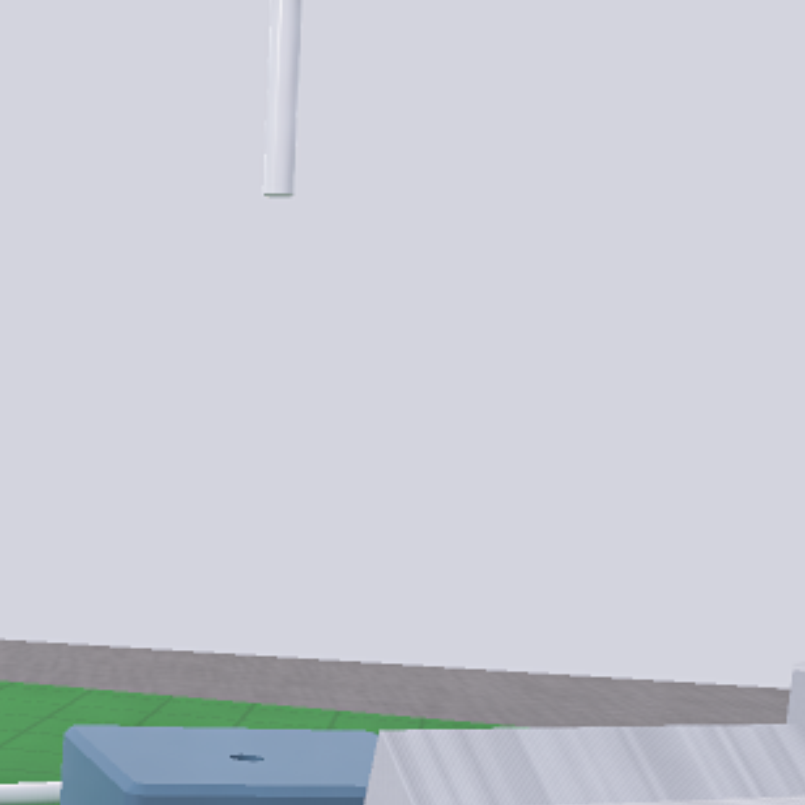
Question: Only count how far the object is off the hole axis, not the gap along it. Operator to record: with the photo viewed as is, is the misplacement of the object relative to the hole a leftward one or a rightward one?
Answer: Leftward

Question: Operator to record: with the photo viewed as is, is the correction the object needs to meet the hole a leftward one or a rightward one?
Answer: Rightward

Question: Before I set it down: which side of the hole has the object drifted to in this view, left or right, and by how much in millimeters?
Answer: Left, 1.4 millimeters

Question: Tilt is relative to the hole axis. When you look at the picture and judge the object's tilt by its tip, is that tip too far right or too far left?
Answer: The tip is too far right.

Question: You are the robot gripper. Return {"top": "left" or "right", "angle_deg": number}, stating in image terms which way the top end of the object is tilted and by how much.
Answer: {"top": "left", "angle_deg": 2}

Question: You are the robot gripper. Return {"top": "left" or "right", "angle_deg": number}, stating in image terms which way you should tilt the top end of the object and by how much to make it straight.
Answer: {"top": "right", "angle_deg": 2}
